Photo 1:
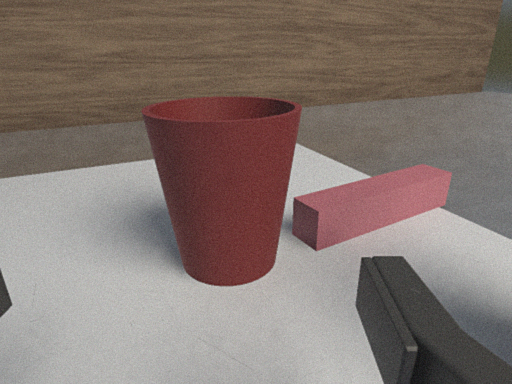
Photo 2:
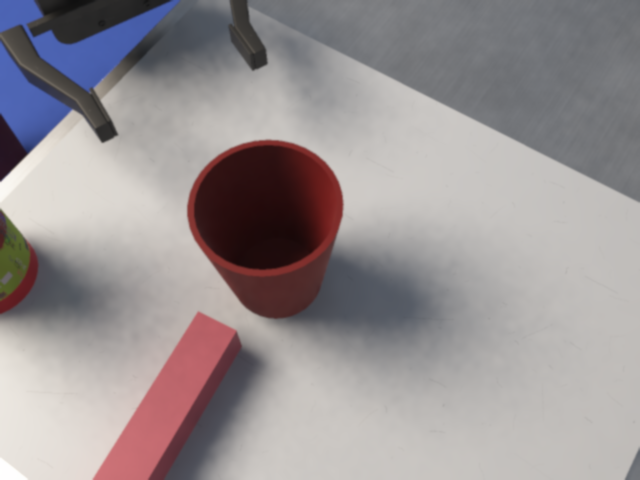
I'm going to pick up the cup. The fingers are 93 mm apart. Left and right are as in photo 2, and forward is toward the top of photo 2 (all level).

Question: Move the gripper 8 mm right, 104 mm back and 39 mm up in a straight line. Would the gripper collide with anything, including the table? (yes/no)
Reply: yes
